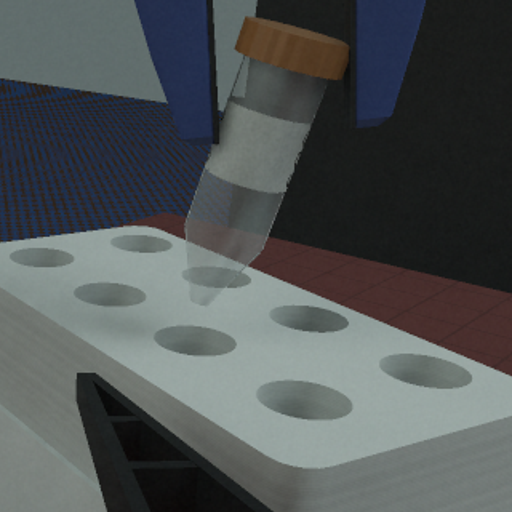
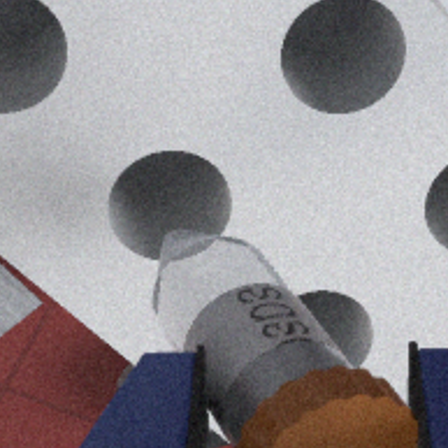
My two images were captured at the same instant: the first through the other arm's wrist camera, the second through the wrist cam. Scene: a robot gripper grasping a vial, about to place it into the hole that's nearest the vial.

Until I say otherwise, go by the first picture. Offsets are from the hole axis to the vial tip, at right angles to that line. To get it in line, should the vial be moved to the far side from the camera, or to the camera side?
To the far side from the camera, 0.9 mm.

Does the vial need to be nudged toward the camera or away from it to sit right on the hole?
Away from it

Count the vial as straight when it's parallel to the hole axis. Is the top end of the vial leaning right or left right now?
Right

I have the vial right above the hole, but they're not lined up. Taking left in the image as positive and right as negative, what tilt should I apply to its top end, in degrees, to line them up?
12.4°

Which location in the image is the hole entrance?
(194, 340)

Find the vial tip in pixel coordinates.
(199, 301)

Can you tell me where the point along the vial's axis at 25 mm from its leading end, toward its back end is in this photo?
(238, 196)

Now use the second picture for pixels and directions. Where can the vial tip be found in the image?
(177, 242)

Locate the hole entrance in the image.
(170, 206)

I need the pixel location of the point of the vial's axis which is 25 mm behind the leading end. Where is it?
(236, 327)

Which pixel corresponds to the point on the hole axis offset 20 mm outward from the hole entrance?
(184, 271)

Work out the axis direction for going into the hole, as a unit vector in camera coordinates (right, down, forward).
[-0.19, -0.48, 0.86]

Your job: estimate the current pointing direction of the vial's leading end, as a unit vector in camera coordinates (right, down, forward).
[-0.40, -0.46, 0.80]

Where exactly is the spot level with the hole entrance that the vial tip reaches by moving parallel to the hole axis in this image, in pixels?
(170, 212)

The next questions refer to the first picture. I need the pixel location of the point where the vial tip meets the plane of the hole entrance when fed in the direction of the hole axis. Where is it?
(194, 341)
